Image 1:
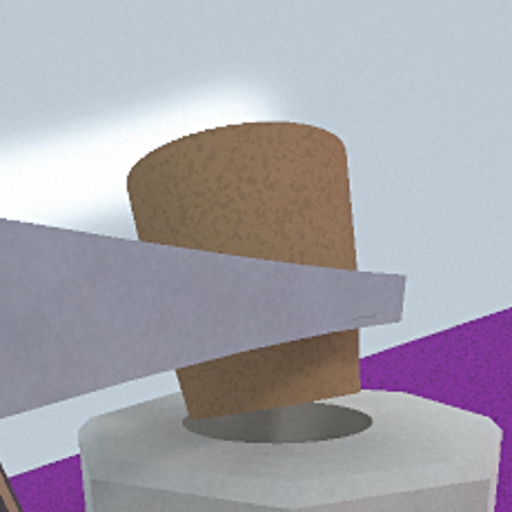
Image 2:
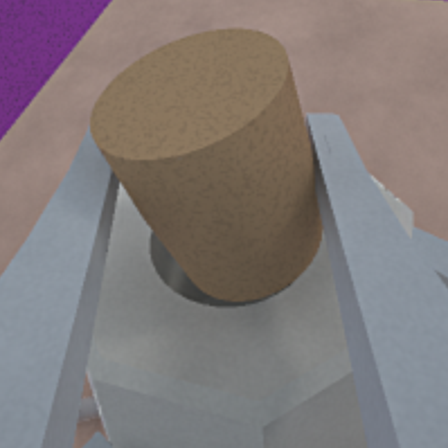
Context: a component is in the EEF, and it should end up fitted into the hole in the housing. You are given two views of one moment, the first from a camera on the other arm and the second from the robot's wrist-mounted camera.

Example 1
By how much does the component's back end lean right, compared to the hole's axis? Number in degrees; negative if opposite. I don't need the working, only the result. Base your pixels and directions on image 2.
-14
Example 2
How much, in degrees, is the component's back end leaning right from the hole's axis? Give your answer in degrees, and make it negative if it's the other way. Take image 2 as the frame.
-14
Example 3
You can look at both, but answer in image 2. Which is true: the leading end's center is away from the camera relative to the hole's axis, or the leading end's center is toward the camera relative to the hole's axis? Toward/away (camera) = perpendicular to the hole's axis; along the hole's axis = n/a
toward
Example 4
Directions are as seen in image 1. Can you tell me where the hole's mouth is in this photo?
(277, 418)
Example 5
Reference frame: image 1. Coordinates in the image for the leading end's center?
(275, 405)
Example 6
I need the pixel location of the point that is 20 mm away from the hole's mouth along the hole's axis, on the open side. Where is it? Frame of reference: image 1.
(276, 291)
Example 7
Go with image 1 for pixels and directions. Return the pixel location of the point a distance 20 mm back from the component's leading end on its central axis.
(253, 273)
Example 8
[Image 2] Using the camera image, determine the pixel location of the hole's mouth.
(230, 234)
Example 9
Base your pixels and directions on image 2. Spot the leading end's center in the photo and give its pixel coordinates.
(251, 235)
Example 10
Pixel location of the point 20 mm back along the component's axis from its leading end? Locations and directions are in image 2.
(216, 153)
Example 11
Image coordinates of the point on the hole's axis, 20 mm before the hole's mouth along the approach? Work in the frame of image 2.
(222, 151)
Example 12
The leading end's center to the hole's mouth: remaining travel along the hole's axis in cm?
0.32 cm
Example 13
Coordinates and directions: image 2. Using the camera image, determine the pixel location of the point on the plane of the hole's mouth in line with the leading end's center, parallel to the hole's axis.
(252, 248)
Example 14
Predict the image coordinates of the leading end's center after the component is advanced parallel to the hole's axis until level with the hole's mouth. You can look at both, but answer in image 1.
(275, 426)
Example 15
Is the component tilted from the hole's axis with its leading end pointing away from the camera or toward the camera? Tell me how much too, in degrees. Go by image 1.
10 degrees toward
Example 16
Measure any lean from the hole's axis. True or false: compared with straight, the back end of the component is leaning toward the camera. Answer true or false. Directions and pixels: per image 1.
false
